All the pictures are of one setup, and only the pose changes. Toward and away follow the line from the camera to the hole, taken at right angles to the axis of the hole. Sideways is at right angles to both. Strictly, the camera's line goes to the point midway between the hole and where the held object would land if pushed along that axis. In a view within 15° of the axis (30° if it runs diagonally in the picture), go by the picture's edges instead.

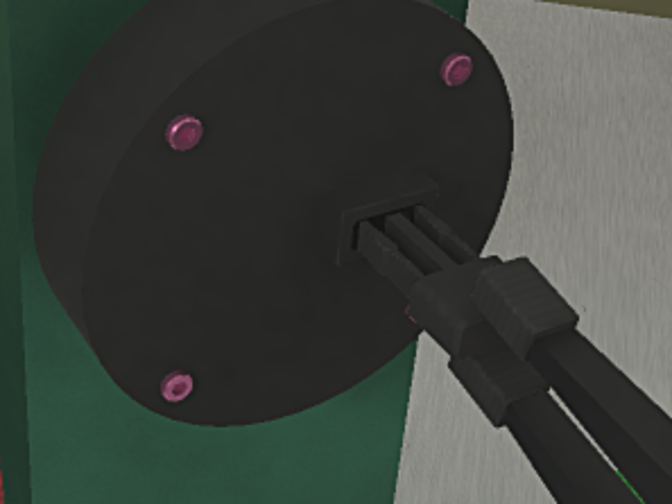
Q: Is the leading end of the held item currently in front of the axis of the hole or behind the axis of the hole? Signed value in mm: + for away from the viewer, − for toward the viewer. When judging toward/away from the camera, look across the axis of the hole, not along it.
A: 0.1
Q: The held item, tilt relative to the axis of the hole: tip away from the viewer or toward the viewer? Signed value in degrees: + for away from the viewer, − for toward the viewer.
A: 0
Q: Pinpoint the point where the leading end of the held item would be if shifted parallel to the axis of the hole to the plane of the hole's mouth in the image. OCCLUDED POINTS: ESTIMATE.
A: (389, 226)

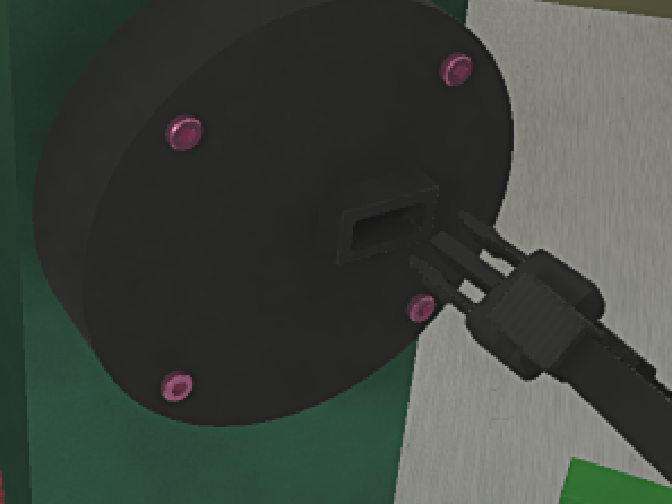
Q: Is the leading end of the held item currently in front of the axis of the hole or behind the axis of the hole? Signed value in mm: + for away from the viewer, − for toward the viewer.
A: 4.2
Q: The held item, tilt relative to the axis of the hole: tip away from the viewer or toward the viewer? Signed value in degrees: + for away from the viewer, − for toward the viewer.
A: 4
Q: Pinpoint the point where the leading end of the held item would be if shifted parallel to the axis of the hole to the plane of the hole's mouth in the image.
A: (413, 220)

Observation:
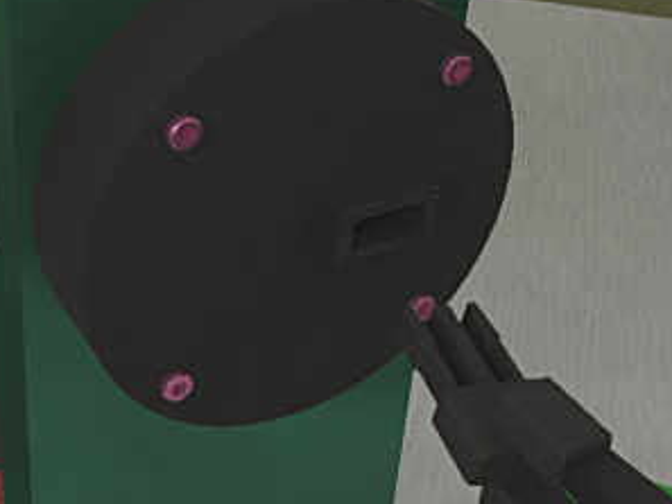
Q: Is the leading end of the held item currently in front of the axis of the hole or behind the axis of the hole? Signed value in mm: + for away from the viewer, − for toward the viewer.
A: -0.3
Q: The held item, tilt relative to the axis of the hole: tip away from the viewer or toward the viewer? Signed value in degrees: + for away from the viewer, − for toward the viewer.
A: 2
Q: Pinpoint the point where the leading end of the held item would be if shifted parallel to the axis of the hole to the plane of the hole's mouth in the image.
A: (365, 249)
